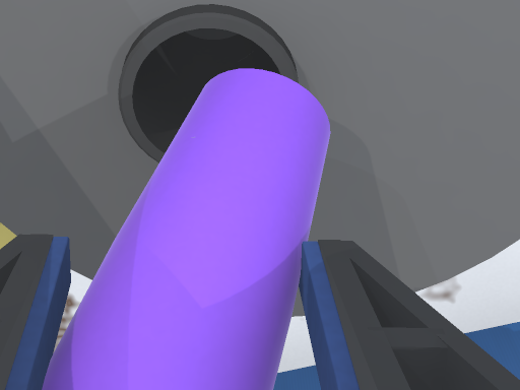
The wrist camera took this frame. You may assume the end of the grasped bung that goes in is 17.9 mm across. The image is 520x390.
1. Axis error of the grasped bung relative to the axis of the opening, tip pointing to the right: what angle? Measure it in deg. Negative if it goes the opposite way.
18
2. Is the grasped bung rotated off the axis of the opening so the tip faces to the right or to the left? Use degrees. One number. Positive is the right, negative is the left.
18
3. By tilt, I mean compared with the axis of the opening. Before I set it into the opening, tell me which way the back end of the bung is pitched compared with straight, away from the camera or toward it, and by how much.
Away from the camera by 18°
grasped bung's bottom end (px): (262, 120)
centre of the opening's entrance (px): (208, 100)
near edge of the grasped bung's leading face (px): (255, 68)
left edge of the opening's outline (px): (132, 102)
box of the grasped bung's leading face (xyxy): [198, 68, 330, 167]
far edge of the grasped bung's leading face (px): (268, 166)
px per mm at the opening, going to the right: 8.4
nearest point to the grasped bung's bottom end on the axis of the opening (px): (207, 119)
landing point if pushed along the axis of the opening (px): (260, 100)
